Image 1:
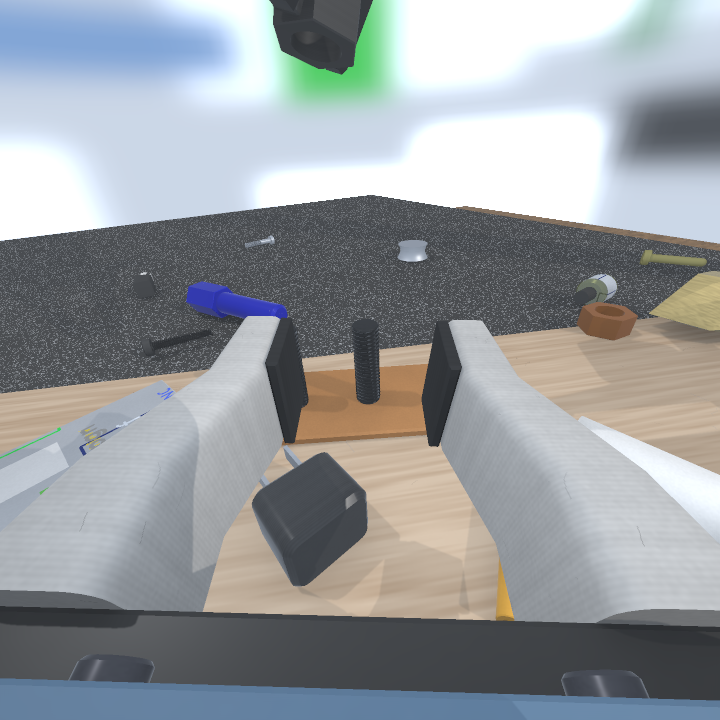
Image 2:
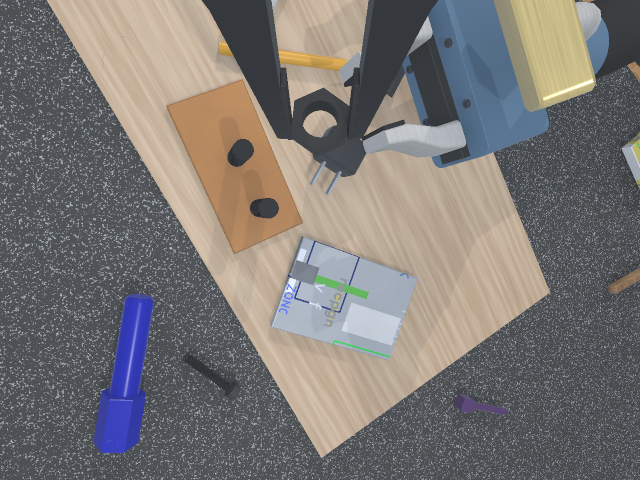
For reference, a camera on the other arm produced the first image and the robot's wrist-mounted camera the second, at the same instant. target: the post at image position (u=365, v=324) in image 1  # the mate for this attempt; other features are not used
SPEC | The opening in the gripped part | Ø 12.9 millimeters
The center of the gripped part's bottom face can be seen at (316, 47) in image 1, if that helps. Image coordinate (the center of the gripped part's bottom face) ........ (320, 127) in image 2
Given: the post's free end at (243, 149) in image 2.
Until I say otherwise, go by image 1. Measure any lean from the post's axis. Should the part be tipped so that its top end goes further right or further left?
left

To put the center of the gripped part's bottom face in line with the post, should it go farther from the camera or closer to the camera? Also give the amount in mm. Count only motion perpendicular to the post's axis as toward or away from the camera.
farther, 16.0 mm

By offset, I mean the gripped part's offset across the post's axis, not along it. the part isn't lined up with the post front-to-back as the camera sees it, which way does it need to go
back, away from the camera

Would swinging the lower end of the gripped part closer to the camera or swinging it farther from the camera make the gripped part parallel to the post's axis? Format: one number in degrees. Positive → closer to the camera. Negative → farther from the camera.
-13.3

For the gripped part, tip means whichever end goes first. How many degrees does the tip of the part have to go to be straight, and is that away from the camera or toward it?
13.3°, away from the camera
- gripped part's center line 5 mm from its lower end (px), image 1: (318, 22)
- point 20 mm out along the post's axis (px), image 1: (363, 279)
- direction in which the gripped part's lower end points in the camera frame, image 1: [-0.15, 0.93, 0.33]
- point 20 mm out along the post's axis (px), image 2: (248, 144)
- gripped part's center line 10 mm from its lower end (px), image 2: (320, 119)
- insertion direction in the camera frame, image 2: [-0.29, -0.07, 0.95]
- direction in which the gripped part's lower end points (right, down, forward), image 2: [0.00, 0.03, 1.00]
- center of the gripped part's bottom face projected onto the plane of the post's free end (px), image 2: (276, 155)
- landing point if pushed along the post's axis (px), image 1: (342, 344)
